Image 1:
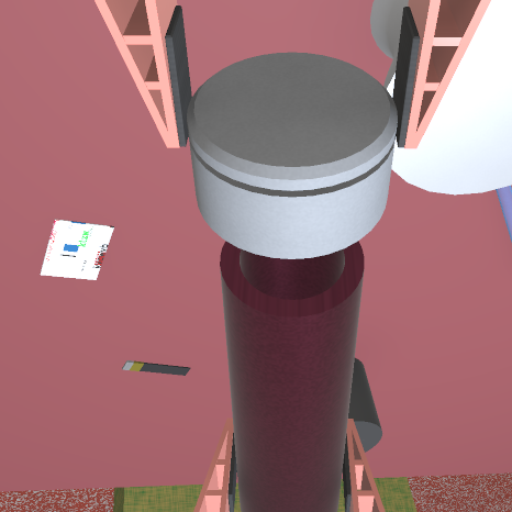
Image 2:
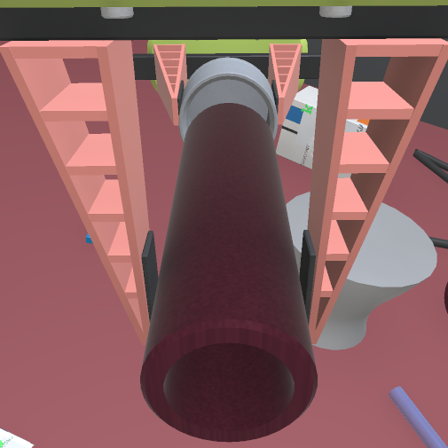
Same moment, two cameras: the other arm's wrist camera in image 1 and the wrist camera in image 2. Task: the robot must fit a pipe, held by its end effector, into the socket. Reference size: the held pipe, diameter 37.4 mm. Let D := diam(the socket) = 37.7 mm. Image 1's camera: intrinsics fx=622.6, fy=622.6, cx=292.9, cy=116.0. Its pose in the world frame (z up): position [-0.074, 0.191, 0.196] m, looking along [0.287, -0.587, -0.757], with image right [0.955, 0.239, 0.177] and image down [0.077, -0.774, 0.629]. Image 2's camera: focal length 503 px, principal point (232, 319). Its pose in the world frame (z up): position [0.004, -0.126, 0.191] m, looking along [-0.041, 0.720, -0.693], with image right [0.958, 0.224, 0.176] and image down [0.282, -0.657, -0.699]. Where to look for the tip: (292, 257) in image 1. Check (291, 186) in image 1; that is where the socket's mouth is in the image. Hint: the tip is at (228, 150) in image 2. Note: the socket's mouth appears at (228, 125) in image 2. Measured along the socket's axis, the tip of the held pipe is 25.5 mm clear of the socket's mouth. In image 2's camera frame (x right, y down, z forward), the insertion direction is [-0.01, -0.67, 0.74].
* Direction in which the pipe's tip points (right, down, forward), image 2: [-0.01, -0.64, 0.77]

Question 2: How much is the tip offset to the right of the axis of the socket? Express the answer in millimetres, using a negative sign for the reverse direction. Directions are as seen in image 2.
0.2

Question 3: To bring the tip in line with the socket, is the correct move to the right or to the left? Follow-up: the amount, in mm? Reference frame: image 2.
Left, 0.2 mm
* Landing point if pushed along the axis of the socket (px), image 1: (292, 184)
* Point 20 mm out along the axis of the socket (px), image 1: (291, 244)
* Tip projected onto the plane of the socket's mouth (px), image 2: (228, 126)

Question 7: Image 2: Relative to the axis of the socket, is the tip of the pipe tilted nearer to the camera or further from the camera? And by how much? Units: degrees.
Further, 2°
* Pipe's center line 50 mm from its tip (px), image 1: (290, 371)

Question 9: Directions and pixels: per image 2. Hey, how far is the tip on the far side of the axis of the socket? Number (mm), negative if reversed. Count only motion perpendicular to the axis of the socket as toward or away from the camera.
0.4
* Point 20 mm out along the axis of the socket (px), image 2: (228, 143)
